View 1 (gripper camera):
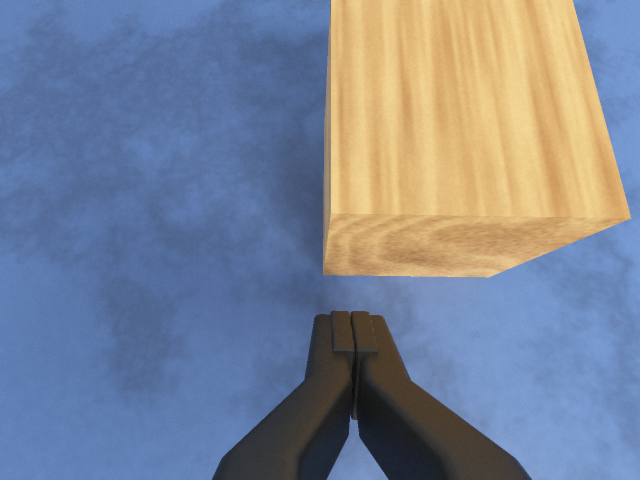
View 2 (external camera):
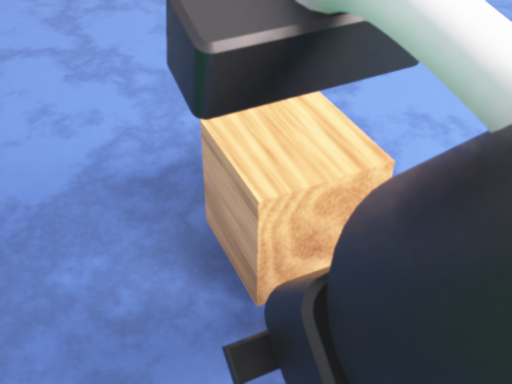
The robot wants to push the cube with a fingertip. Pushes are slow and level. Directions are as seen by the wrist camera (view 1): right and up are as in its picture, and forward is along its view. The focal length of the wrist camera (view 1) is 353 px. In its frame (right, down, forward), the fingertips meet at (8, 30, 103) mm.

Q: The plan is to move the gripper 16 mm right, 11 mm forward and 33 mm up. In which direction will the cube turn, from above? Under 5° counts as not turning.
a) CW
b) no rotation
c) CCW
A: b
